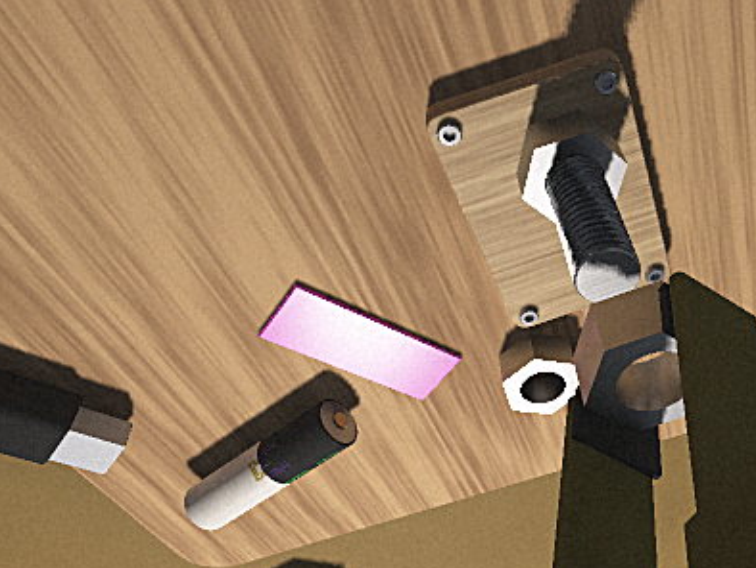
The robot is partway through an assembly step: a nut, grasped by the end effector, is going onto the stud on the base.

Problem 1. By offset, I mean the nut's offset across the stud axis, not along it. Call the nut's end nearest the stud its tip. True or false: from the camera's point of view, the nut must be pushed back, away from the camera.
False
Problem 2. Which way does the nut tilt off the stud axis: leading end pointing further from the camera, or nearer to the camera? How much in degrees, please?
0 degrees
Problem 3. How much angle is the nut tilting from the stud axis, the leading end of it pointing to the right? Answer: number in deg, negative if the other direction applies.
0
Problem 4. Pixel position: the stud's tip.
(608, 277)
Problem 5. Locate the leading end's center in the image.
(639, 335)
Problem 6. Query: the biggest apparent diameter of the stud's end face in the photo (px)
65 px
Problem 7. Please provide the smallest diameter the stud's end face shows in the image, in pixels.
49 px
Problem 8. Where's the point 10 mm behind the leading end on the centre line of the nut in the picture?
(652, 369)
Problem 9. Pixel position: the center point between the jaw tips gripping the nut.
(658, 360)
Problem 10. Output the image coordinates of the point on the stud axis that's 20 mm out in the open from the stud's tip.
(629, 338)
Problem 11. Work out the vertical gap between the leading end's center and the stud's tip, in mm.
17 mm
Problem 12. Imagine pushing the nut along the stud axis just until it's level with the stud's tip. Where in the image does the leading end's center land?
(621, 284)
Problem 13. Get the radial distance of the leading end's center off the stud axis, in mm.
4 mm
